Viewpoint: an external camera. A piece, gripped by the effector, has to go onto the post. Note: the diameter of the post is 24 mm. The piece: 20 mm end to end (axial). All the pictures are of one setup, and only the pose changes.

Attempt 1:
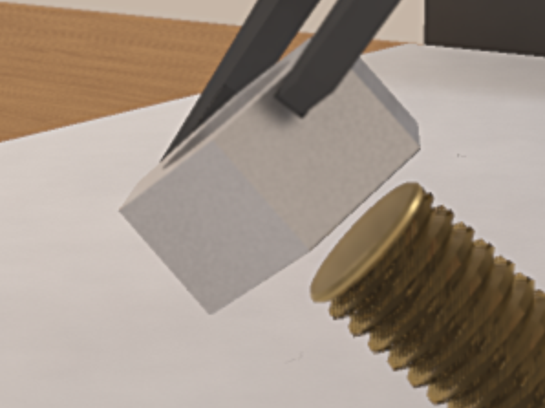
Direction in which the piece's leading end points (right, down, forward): [0.66, 0.75, -0.03]
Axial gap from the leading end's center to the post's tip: 6.5 mm

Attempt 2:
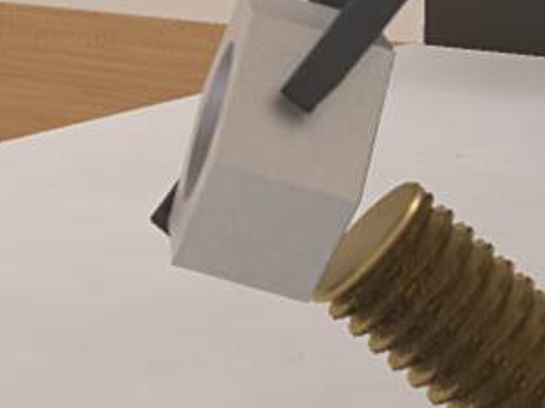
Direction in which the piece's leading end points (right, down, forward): [0.96, 0.27, -0.06]
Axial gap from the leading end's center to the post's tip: 9.8 mm

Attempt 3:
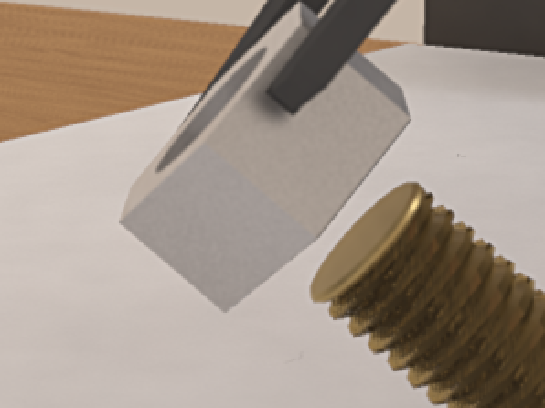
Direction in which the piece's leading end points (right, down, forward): [0.76, 0.65, -0.01]
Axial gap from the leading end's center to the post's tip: 8.6 mm

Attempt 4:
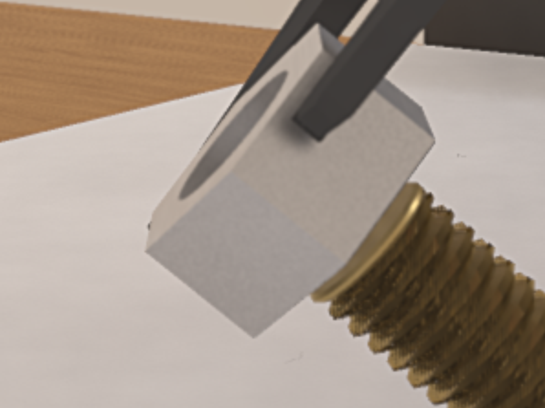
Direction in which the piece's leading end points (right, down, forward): [0.78, 0.63, 0.00]
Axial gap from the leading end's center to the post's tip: 3.8 mm

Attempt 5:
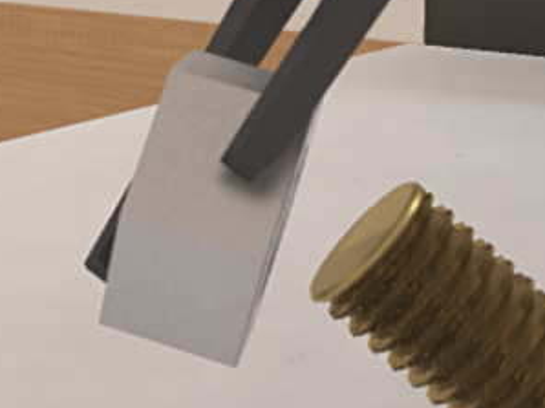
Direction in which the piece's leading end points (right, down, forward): [0.93, 0.29, -0.24]
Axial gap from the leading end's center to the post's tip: 11.1 mm
